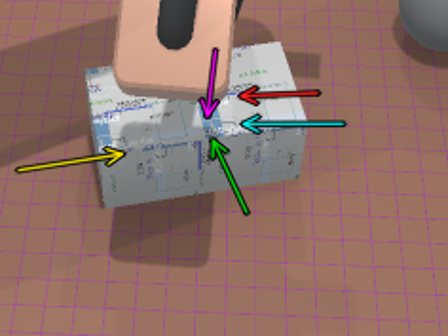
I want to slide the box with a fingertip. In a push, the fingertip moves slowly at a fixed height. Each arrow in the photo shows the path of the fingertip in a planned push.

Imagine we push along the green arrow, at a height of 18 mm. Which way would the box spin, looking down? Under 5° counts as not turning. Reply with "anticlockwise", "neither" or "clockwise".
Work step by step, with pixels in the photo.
The push goes from [246, 212] to [213, 140].
In the photo, it goes mostly up.
The center of mass is at [193, 124]. Projected to the push's height, it's at [193, 129].
The push's line passes right of the center of mass.
Pushing up, right of the center of mass, turns it counterclockwise.
Answer: anticlockwise
